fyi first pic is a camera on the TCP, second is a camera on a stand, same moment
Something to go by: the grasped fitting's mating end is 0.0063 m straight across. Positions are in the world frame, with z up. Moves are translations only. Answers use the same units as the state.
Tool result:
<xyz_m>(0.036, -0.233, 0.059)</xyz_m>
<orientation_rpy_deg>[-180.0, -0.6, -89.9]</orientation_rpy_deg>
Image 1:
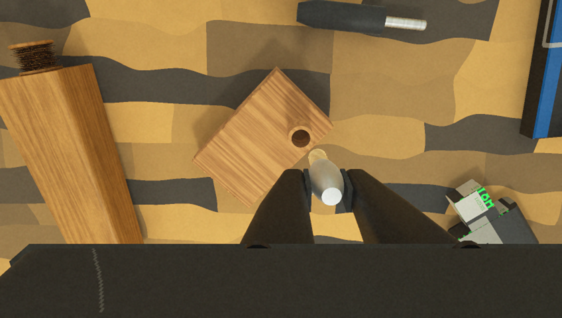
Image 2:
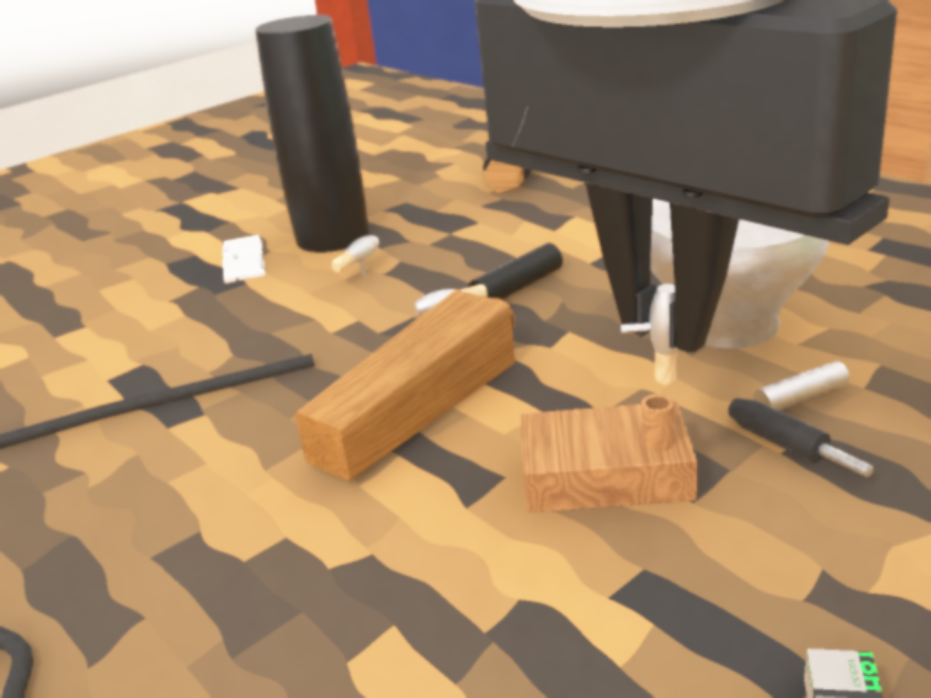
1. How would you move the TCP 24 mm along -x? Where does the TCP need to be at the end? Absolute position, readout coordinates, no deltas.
(0.012, -0.233, 0.059)
